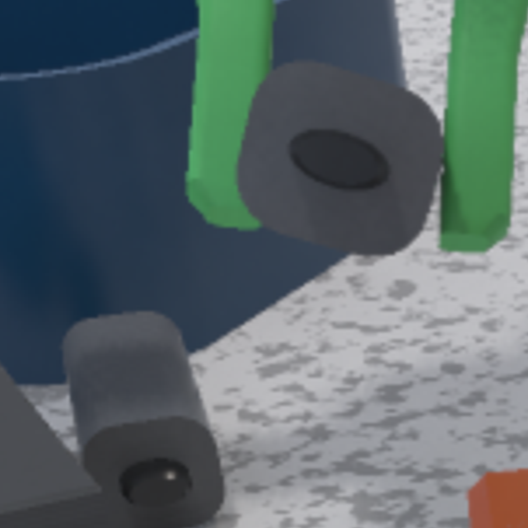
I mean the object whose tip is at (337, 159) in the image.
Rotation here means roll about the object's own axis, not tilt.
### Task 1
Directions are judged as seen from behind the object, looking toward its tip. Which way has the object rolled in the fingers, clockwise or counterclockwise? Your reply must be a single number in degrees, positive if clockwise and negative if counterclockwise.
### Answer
-10

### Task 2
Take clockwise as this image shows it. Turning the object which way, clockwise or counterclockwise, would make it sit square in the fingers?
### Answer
counterclockwise

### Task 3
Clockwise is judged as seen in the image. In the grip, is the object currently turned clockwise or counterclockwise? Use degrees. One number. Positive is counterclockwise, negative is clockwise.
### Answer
-10
